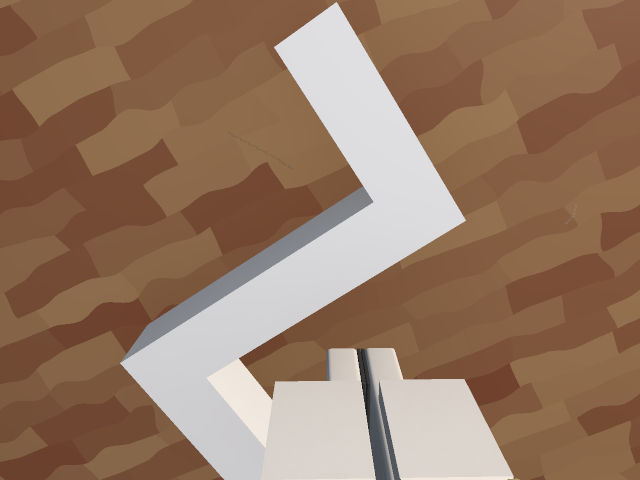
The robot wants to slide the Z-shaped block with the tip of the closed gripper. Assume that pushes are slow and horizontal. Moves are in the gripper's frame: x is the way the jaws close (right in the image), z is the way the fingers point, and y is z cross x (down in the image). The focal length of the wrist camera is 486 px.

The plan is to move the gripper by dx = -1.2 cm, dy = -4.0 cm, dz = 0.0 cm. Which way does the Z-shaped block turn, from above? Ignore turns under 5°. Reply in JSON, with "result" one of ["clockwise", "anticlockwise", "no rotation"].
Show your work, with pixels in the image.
The push goes from (360, 383) to (311, 237).
In the image, it goes mostly up.
The center of mass is at (287, 278).
The push's line passes right of the center of mass.
Pushing up, right of the center of mass, turns it counterclockwise.
Answer: {"result": "anticlockwise"}

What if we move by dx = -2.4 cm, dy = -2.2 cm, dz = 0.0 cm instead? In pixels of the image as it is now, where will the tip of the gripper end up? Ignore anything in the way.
(262, 306)
